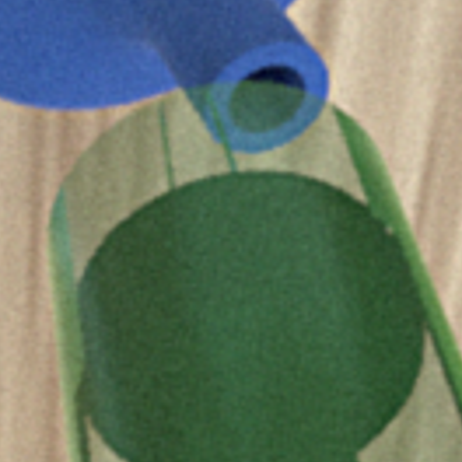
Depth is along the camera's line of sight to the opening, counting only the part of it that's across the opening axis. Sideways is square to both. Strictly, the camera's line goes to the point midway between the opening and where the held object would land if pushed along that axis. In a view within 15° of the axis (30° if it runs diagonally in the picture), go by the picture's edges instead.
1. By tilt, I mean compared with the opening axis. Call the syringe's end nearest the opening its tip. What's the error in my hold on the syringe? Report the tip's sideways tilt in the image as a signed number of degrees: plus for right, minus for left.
8°
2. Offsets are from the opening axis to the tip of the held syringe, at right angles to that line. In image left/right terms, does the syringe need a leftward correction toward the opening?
No
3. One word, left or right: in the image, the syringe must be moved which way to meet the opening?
right
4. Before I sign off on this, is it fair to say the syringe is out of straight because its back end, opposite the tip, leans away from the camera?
No
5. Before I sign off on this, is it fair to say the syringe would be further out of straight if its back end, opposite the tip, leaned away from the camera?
No
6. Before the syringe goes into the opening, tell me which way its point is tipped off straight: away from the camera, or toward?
Away
